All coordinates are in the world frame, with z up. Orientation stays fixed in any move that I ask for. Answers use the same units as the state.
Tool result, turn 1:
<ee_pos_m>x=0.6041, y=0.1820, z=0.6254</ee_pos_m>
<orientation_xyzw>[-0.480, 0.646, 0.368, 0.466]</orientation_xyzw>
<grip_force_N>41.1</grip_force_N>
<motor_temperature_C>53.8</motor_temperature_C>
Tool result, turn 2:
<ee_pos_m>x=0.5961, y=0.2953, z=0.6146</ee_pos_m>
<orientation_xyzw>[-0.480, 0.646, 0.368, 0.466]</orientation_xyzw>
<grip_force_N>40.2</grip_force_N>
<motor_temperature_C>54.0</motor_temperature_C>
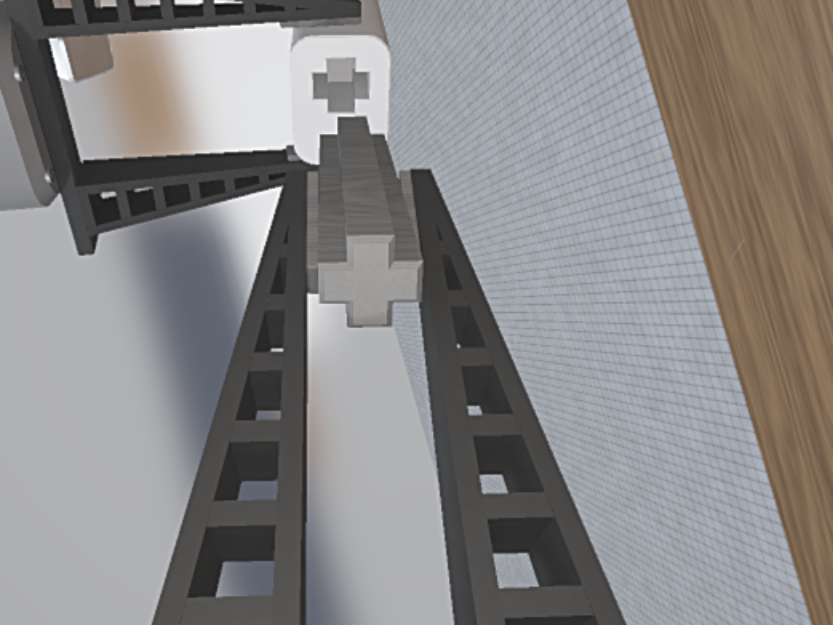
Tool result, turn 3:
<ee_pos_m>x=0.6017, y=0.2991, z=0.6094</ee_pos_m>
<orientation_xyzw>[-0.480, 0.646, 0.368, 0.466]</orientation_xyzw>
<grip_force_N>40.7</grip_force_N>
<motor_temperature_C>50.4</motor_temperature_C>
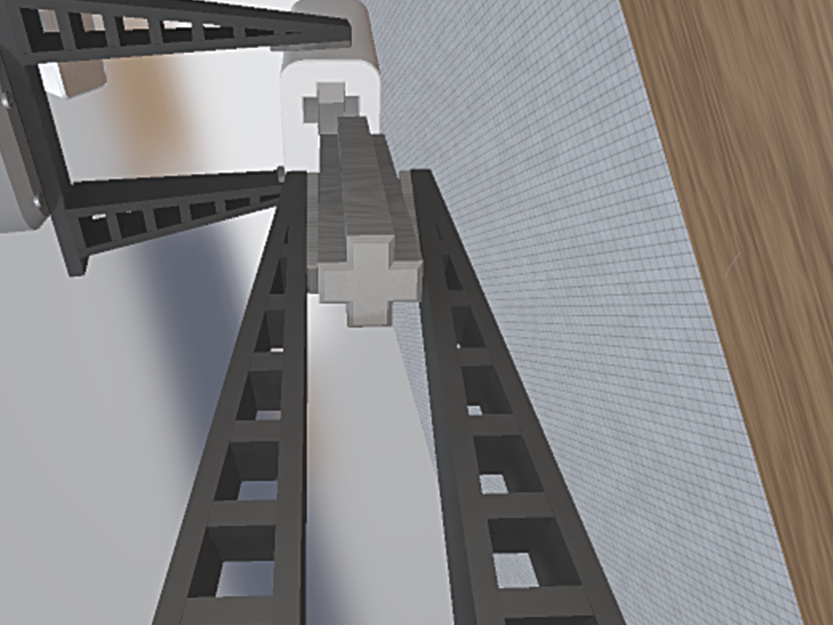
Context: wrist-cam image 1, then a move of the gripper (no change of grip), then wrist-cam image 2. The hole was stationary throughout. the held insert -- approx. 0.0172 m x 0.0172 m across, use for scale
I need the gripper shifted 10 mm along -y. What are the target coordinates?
x=0.6017, y=0.2891, z=0.6094
